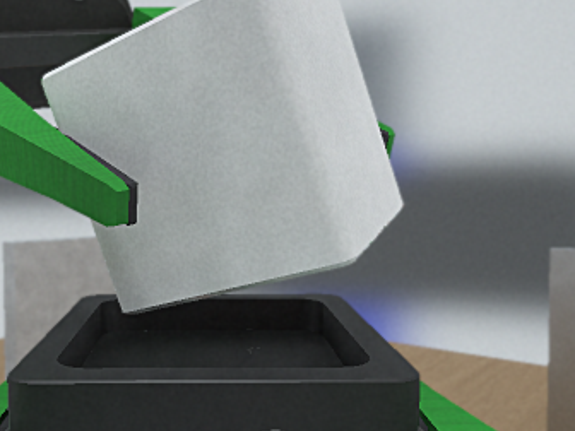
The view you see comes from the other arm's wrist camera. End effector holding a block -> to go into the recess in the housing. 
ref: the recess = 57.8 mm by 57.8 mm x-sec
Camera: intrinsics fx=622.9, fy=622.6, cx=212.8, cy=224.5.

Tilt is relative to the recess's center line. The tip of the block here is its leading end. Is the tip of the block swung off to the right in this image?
Yes.
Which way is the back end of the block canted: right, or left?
It's canted left.
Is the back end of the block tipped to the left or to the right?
left
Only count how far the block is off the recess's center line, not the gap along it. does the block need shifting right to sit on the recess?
no
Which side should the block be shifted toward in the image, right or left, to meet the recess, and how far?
Left, 13.2 mm
